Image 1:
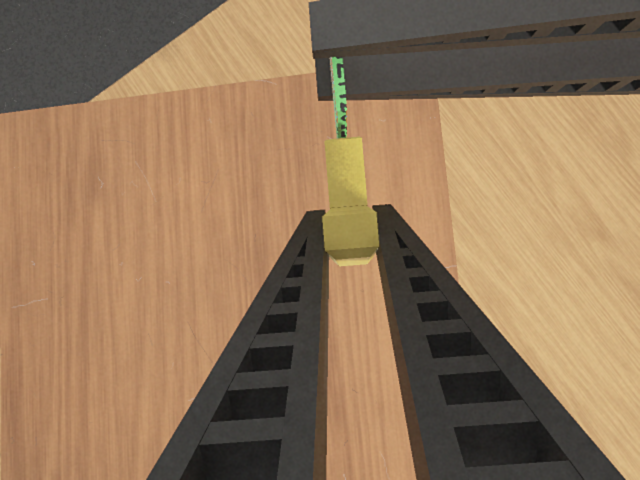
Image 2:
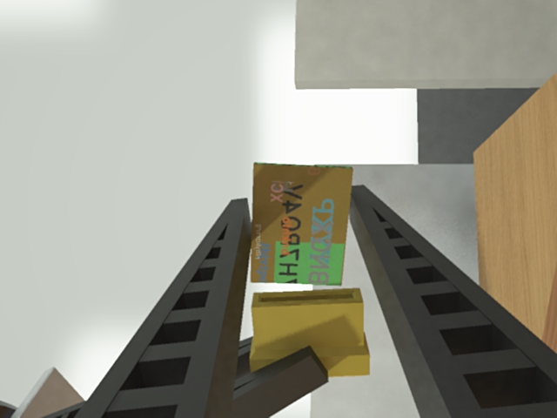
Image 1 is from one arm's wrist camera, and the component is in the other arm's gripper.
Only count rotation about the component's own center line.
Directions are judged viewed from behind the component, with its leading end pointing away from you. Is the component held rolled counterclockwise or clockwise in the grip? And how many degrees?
0.0 degrees
